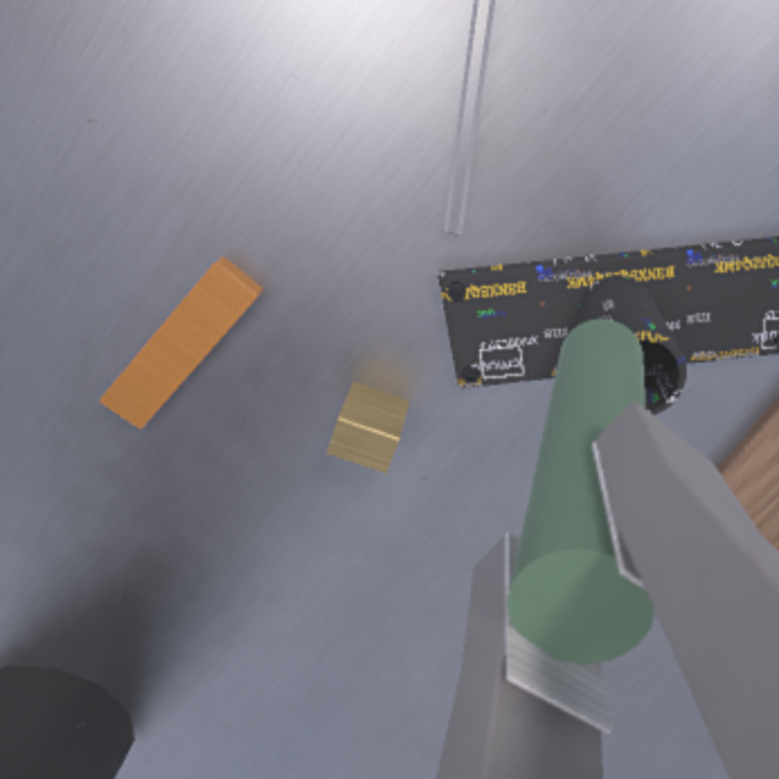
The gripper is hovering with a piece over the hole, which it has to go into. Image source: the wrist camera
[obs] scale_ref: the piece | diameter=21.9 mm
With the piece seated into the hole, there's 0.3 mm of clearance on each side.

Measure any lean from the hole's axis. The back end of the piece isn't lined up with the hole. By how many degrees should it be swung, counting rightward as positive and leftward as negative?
+8°
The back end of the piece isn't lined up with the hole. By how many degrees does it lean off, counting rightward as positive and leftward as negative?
-8°
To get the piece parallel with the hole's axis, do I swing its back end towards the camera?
No
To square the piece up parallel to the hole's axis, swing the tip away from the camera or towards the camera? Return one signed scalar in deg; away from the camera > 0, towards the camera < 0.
-3
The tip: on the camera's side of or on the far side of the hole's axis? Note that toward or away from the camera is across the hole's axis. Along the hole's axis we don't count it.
Camera's side
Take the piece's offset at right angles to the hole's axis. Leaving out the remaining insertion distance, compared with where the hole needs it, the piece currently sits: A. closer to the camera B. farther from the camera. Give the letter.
A
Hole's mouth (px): [641, 377]
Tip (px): [601, 359]
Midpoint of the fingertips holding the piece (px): [590, 517]
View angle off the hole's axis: 25°
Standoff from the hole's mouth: 1.4 cm
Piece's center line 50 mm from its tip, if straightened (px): [628, 450]
